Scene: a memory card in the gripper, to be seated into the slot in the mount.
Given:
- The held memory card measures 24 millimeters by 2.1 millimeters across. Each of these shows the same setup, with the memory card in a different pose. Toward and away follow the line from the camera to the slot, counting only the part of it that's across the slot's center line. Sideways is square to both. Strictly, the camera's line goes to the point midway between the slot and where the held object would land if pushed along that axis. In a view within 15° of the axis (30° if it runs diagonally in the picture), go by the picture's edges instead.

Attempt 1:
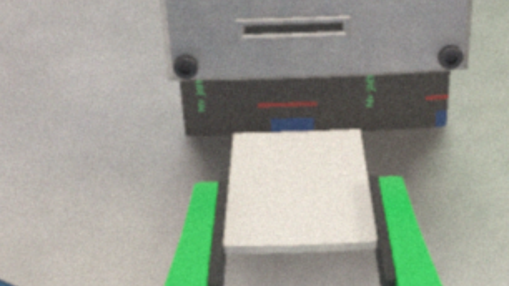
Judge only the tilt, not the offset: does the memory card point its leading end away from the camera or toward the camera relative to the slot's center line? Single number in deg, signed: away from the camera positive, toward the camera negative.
0

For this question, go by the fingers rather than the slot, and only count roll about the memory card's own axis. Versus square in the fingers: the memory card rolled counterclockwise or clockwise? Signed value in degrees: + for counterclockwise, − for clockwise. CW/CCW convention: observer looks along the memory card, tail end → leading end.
0

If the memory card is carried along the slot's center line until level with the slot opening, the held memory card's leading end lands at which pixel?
(293, 29)

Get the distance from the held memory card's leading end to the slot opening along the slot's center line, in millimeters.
45.4 mm

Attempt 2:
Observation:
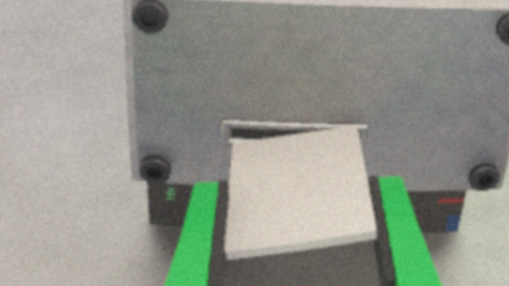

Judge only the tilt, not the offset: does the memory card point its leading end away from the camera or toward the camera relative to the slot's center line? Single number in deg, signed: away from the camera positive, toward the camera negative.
2

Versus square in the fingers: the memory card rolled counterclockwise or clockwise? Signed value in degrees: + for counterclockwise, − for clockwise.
8

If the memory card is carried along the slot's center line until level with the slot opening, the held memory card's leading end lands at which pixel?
(295, 137)

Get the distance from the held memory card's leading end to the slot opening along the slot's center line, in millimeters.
0.4 mm

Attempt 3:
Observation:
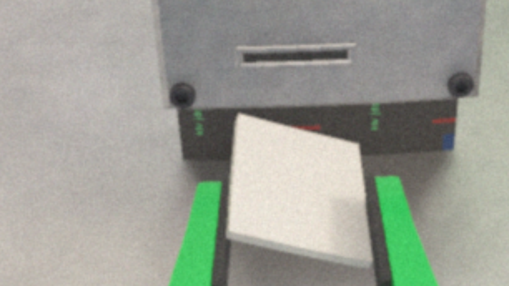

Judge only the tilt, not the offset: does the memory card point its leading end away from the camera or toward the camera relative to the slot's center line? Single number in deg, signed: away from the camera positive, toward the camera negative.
-2

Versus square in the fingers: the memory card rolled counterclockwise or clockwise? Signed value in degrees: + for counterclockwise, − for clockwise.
-20

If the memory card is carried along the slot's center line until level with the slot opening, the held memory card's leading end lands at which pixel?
(294, 48)

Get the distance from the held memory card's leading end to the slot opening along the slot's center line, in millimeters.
33.9 mm

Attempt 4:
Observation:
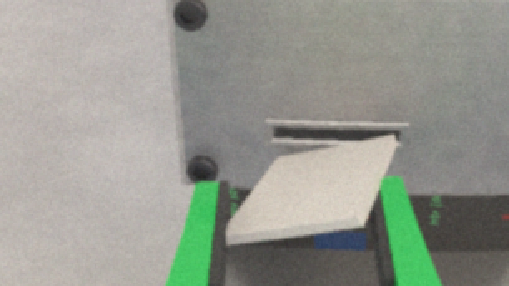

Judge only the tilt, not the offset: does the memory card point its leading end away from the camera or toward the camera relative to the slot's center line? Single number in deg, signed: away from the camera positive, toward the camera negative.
5

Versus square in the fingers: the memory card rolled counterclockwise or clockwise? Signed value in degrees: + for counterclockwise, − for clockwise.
16

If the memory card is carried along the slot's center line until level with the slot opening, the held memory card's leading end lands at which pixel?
(336, 146)

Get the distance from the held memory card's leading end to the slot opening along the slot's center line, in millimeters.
1.6 mm

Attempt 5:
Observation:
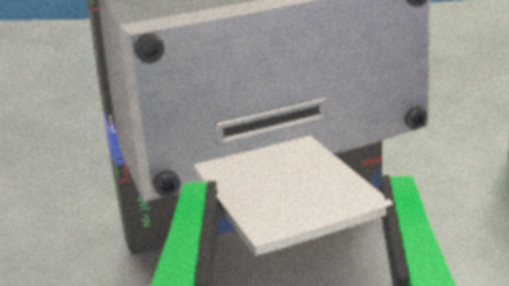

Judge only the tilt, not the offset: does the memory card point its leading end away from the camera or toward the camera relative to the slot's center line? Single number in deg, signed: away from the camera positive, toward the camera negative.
5

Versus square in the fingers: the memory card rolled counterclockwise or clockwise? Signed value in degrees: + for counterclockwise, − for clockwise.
3

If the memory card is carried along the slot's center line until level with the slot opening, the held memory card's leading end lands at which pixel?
(207, 95)

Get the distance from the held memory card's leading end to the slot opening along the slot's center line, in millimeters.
28.2 mm

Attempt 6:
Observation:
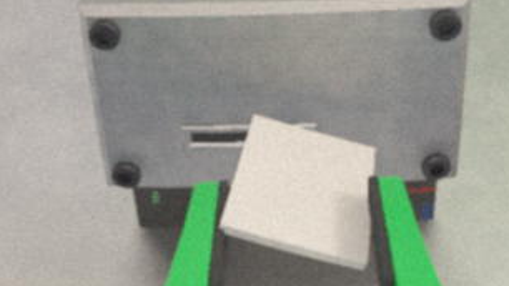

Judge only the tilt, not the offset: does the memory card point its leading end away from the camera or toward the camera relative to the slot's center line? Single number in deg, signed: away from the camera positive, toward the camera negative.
-1

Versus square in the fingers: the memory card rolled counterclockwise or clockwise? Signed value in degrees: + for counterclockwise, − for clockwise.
-17

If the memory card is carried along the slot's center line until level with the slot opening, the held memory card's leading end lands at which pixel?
(311, 109)

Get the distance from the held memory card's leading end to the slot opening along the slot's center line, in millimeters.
9.3 mm
